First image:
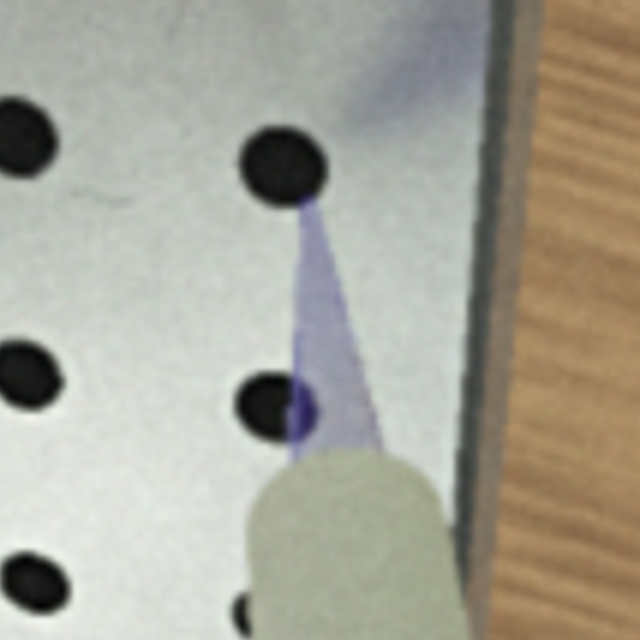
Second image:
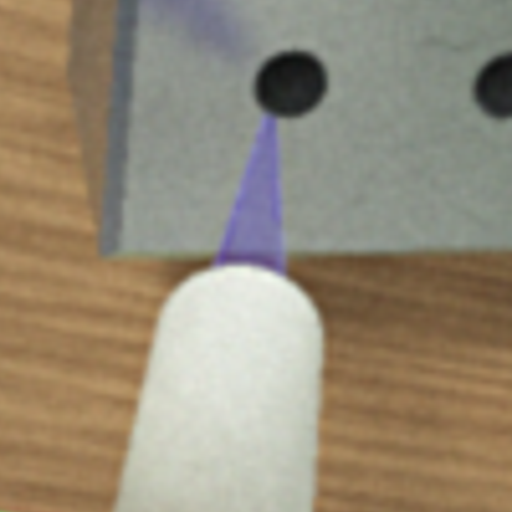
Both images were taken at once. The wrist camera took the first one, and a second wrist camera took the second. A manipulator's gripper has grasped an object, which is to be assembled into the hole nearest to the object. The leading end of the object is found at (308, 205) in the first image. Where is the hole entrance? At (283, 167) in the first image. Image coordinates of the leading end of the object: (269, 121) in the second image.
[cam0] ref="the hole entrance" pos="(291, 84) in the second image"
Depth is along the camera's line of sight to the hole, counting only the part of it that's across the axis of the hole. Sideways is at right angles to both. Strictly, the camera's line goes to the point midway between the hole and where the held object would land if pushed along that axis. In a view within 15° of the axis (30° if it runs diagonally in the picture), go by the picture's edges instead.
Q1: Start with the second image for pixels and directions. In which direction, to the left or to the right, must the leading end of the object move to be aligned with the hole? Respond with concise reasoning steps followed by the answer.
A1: Tip at (269, 121), hole at (291, 84)
Gap along the axis ≈ 6.6 mm
Pushed straight in, it lands at (256, 88)
Its miss has a component of 33.5 px to the left
Scale that way ≈ 11.24 px/mm
Offset = 33.5 / 11.24 = 3.0 mm
Final answer: right

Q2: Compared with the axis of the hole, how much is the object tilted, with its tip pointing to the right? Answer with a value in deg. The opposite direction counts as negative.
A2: 11

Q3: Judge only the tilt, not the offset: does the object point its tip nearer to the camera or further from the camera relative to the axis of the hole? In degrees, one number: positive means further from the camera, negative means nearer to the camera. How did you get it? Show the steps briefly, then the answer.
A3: Tip at (269, 121)
50 mm back along its center line: (224, 445)
If it were straight, that would be at (416, 482)
The difference has a component of 92.6 px nearer to the camera
At about 12.7 px/mm, that's 92.6 / 12.7 = 7.3 mm
Its rear end leans asin(7.3 / 50) = 8° that way, so its tip points further from the camera
Final answer: 8
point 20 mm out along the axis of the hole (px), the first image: (222, 292)
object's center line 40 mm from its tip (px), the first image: (350, 561)
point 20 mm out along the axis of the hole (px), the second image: (339, 191)
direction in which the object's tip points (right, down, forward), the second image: [0.12, -0.28, 0.95]
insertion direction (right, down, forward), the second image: [-0.11, -0.34, 0.94]
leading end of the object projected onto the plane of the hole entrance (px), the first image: (325, 167)
